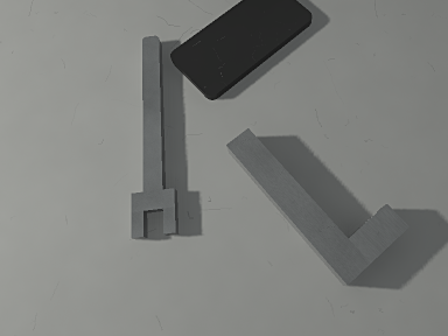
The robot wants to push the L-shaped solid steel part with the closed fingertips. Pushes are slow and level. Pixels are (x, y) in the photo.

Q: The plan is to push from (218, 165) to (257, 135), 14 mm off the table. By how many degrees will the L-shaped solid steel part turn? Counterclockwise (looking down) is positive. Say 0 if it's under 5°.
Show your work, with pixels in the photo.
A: In the photo, it goes mostly right.
The center of mass is at (311, 210).
The push's line passes above the center of mass.
Pushing right, above the center of mass, turns it clockwise.
Answer: -15
